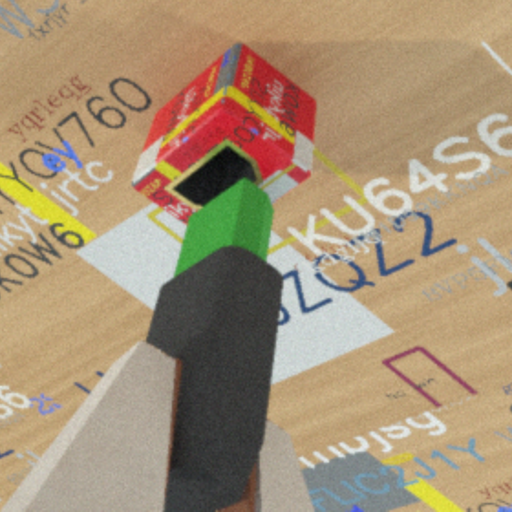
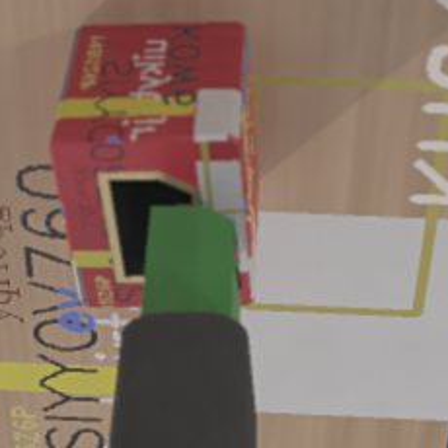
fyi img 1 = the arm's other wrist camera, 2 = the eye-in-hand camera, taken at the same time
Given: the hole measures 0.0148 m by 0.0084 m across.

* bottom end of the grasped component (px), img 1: (235, 209)
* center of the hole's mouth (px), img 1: (218, 181)
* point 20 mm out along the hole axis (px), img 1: (194, 287)
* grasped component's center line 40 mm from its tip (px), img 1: (180, 481)
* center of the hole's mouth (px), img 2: (156, 228)
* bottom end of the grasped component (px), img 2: (198, 251)
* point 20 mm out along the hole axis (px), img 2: (135, 406)
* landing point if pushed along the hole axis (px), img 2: (200, 230)
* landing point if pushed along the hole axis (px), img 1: (237, 197)

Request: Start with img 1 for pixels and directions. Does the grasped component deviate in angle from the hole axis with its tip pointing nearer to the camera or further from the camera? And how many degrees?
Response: nearer, 2°

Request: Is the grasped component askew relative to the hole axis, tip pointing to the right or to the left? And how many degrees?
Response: right, 1°

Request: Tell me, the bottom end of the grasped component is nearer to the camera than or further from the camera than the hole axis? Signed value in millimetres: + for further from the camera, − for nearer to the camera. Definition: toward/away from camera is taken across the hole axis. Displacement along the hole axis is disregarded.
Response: 2.7
